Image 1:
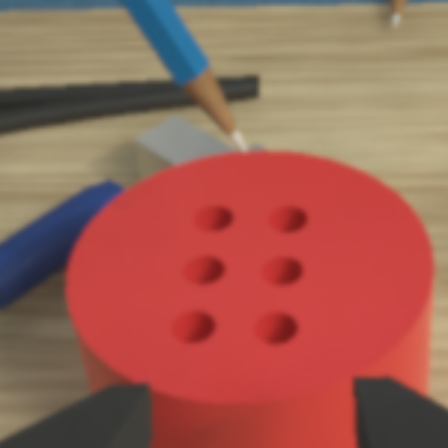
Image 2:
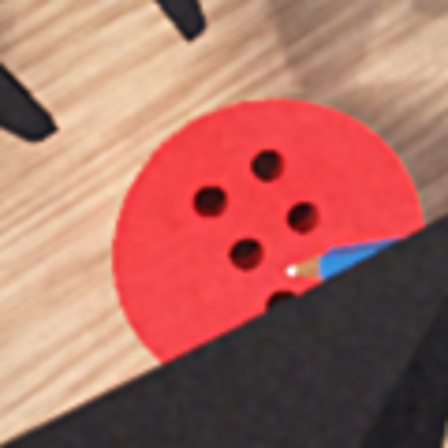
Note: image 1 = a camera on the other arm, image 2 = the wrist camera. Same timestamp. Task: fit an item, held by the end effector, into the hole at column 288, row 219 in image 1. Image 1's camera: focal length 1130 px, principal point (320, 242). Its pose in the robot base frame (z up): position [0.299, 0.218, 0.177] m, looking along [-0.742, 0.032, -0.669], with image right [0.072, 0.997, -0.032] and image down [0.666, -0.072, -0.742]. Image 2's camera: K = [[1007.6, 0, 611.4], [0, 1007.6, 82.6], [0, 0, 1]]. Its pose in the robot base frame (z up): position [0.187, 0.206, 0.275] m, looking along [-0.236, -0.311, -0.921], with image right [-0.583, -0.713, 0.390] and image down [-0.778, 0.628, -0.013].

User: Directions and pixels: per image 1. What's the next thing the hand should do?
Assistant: Tilt the item's rear end 26 deg right and 8 deg towards the camera, pivoting on its leading end. Shift the item 7 mm right and 9 mm away from the camera. Then guide it straight in.
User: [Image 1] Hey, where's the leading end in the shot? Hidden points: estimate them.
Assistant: (244, 150)
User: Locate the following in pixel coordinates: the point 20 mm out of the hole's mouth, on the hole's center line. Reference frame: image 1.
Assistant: (282, 134)
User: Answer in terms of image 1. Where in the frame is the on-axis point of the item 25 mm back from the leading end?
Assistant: (164, 30)
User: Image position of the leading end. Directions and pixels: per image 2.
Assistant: (288, 271)
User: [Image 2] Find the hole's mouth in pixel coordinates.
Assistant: (282, 305)
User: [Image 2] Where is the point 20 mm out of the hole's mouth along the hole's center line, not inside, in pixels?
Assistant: (291, 324)
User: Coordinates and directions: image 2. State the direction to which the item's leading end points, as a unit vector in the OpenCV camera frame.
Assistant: [-0.73, 0.19, 0.66]
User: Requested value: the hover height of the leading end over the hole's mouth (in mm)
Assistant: 24 mm
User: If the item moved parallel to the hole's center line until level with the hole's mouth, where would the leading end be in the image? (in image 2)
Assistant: (278, 254)
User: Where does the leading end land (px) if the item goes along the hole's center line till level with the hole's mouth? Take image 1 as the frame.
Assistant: (254, 256)
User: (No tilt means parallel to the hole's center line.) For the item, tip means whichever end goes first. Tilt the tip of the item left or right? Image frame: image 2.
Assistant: Right
